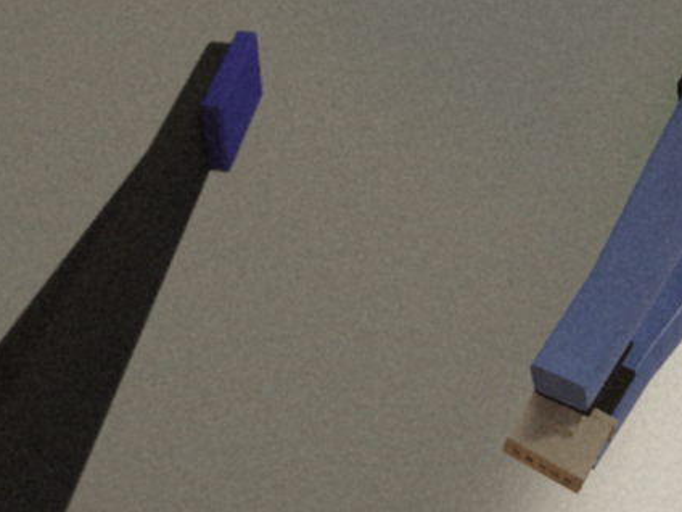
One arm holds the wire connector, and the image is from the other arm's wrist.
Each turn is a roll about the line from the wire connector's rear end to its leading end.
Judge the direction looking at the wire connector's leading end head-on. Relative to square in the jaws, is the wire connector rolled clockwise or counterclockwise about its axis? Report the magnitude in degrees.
clockwise, 15 degrees

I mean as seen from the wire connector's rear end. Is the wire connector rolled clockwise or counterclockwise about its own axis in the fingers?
counterclockwise

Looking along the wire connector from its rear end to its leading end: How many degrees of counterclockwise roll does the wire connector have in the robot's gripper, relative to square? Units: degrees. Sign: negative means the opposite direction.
15

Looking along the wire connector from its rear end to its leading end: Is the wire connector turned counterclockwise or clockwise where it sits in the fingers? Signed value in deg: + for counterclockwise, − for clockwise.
15

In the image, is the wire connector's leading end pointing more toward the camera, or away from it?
toward
